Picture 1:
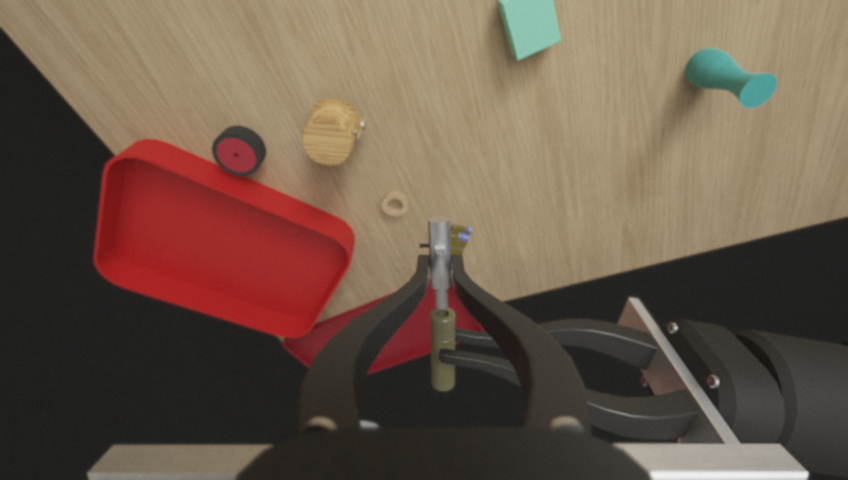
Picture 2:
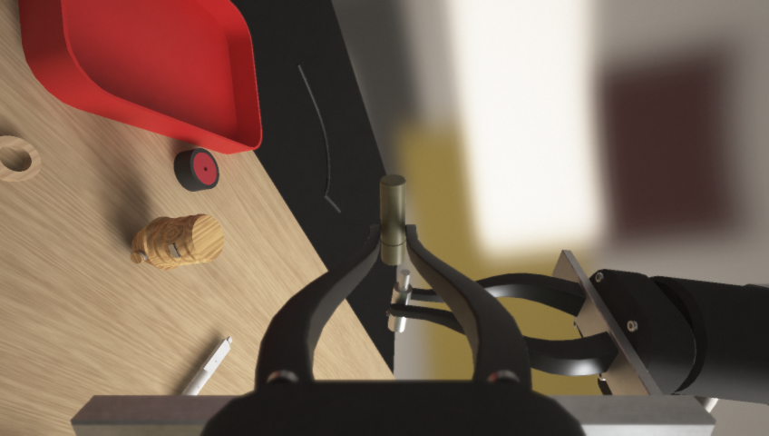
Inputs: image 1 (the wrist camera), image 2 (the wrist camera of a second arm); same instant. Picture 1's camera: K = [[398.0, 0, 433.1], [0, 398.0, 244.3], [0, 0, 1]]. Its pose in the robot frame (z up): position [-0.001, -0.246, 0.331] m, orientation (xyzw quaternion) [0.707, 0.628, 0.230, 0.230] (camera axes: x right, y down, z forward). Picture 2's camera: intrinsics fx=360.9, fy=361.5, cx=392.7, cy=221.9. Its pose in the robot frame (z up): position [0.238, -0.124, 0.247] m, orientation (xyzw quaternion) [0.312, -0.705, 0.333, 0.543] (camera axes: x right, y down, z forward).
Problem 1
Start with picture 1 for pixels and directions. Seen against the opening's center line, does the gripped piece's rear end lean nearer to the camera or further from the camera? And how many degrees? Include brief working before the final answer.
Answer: Tip at [441, 306]
30 mm back along its center line: [439, 237]
If it were straight, that would be at [441, 240]
The difference has a component of 3.8 px further from the camera
At about 1.11 px/mm, that's 3.8 / 1.11 = 3.4 mm
Its rear end leans asin(3.4 / 30) = 7° that way, so its tip points nearer to the camera
Answer: 7 deg further
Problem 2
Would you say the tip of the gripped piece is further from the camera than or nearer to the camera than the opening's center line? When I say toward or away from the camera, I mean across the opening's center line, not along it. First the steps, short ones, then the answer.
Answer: Picture 1: tip at [441, 306], opening at [442, 313]
Picture 2: tip at [405, 272], opening at [393, 258]
Let g be the gap along the axis, d the offset away from picture 1's camera, and s the offset to the right in picture 1
s ≈ -0.3 mm
In picture 1 it looks 3.1 mm out along the axis: 0.81 g + 0.59 d = 3.1
In picture 2 it looks 6.0 mm across the axis (right is positive): -1.0 d - 0.05 s = 6.0
Solving: g = 8.2 mm, d = -6.0 mm
Answer: nearer
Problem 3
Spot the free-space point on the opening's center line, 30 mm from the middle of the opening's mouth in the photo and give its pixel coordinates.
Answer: [442, 252]
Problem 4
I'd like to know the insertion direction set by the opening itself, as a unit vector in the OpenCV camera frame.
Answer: [0.02, 0.90, 0.44]
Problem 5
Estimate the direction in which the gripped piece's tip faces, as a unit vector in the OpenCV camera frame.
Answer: [0.04, 0.94, 0.33]
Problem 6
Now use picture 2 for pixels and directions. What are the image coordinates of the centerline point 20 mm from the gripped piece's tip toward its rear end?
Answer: [400, 302]
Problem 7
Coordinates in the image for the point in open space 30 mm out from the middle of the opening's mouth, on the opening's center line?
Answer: [393, 306]
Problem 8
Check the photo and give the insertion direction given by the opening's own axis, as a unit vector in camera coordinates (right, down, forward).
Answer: [0.00, -0.86, -0.51]
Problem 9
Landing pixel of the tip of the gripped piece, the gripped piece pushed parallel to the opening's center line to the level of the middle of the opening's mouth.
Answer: [405, 258]
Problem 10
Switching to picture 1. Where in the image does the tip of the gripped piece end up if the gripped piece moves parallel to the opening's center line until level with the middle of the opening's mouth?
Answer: [441, 321]
